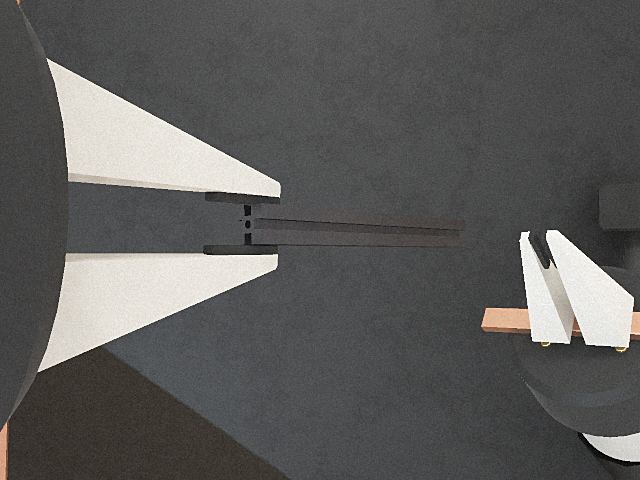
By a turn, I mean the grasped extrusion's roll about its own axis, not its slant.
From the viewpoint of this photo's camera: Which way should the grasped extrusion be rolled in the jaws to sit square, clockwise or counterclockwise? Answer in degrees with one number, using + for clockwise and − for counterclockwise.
5

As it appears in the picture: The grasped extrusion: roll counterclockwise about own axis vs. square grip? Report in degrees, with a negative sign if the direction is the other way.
5
